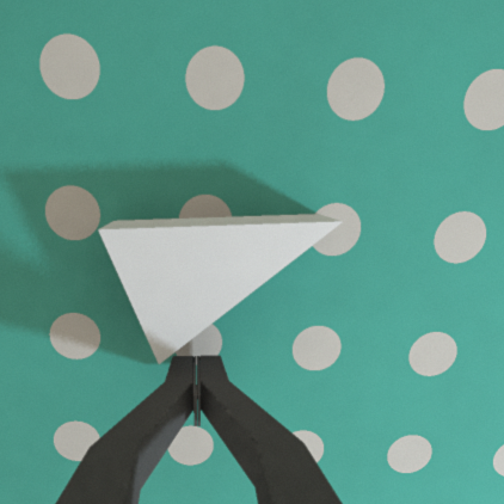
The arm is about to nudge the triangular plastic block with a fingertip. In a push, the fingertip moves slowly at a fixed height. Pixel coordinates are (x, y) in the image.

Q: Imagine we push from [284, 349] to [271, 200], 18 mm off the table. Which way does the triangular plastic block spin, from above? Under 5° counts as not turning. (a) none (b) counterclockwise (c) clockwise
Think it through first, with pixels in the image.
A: In the image, it goes mostly up.
The center of mass is at [198, 266].
The push's line passes right of the center of mass.
Pushing up, right of the center of mass, turns it counterclockwise.
Answer: b
